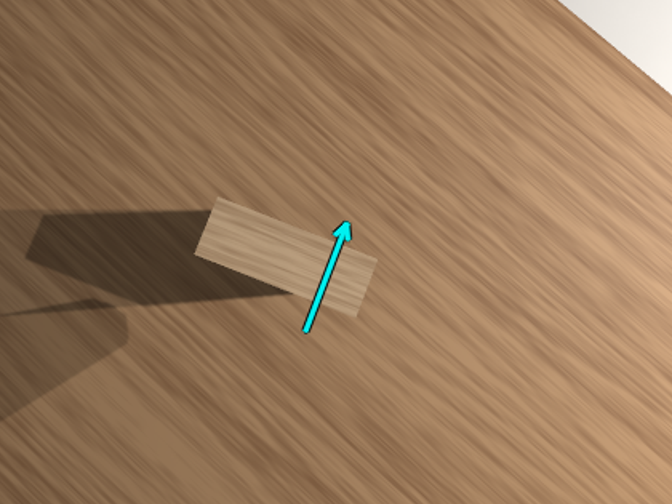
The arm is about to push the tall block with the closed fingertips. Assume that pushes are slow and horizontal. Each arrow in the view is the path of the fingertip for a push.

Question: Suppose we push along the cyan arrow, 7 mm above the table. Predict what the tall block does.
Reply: It slides, and turns counterclockwise by about 50° (seen from above).
